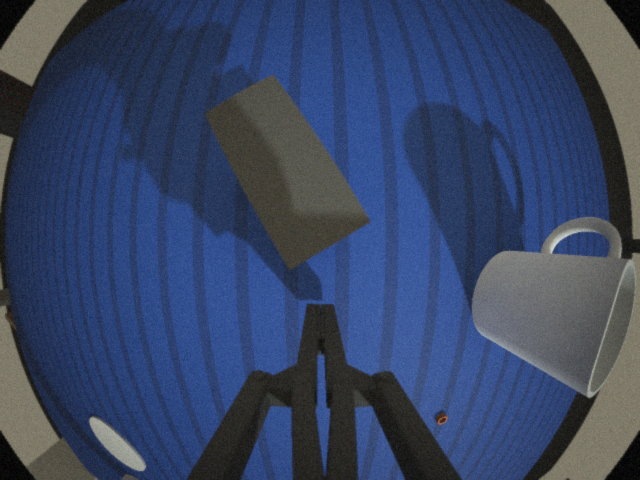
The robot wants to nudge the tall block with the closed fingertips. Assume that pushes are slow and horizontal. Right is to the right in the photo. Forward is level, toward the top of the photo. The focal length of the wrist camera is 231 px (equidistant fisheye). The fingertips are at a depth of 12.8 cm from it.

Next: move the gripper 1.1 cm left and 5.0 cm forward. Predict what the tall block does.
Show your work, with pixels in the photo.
The push goes from (320, 311) to (300, 224).
In the photo, it goes mostly up.
The center of mass is at (289, 182). Projected to the push's height, it's at (293, 191).
The push's line passes through the center of mass.
Pushing up, through the center of mass, slides it with almost no turn.
Answer: It slides along with almost no turn.

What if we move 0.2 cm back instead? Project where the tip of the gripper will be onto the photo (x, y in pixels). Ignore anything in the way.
(320, 314)
